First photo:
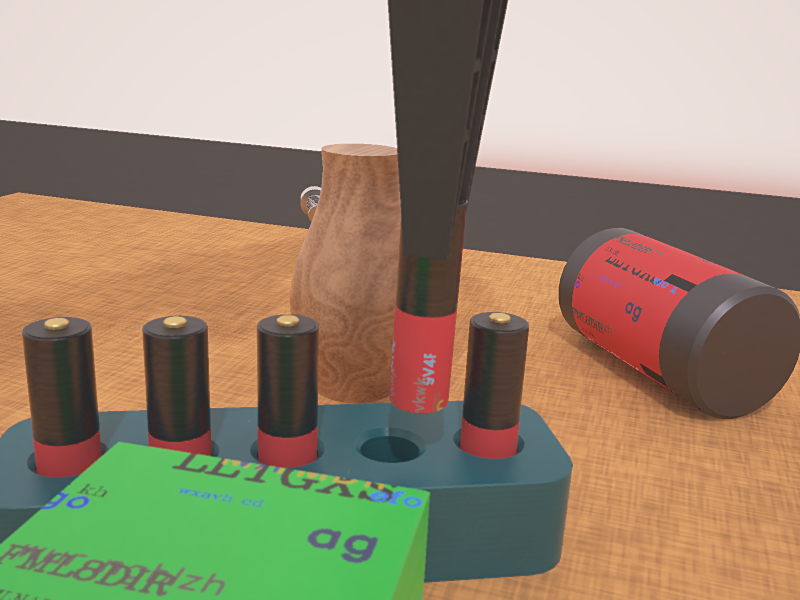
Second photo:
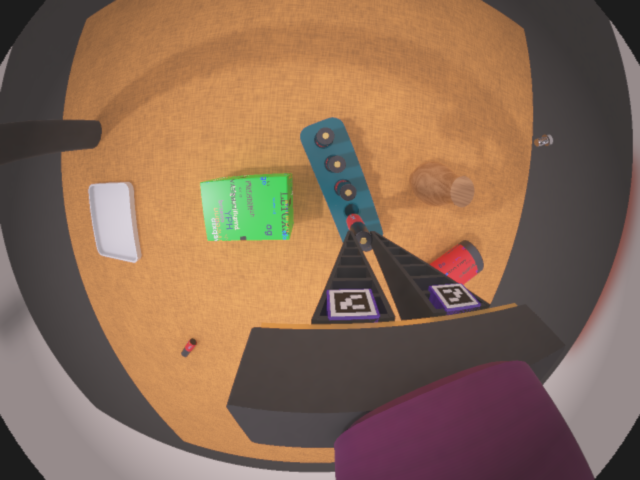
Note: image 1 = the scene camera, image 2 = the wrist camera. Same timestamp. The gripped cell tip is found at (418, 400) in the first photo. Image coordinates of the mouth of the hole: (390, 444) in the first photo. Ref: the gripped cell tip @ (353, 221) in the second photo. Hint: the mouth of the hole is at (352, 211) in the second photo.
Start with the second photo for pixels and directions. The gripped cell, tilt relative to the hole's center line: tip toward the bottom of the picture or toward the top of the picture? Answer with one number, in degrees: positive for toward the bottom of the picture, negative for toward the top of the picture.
-1

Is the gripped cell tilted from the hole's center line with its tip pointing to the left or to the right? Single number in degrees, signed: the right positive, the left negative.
2

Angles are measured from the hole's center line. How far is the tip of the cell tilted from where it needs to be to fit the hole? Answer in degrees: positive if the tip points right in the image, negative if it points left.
+2°

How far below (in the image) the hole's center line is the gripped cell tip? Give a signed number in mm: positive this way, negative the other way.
6.5

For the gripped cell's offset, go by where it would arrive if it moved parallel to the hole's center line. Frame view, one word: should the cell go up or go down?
up
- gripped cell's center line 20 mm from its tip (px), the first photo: (424, 323)
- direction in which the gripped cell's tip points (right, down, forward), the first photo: [-0.06, 0.93, 0.36]
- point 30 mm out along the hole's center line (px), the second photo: (357, 218)
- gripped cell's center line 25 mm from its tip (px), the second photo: (358, 229)
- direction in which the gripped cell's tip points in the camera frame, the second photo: [0.00, -0.37, 0.93]
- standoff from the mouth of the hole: 13.2 mm
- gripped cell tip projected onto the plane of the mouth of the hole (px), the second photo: (351, 217)
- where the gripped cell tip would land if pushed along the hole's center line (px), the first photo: (415, 448)
